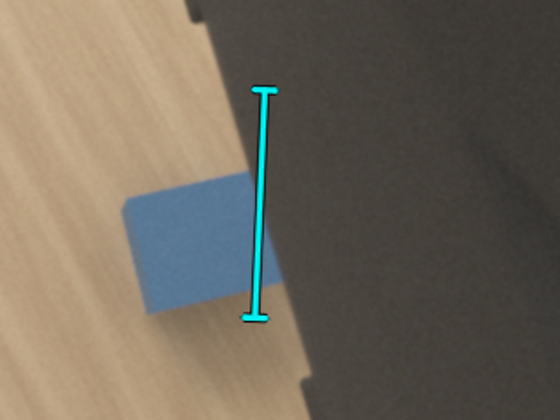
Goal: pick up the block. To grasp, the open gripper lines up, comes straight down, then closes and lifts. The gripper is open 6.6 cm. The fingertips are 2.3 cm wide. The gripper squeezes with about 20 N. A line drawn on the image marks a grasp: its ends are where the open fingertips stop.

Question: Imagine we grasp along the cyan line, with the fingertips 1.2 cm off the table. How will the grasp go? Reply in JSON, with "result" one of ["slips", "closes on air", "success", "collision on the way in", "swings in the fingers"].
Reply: {"result": "success"}
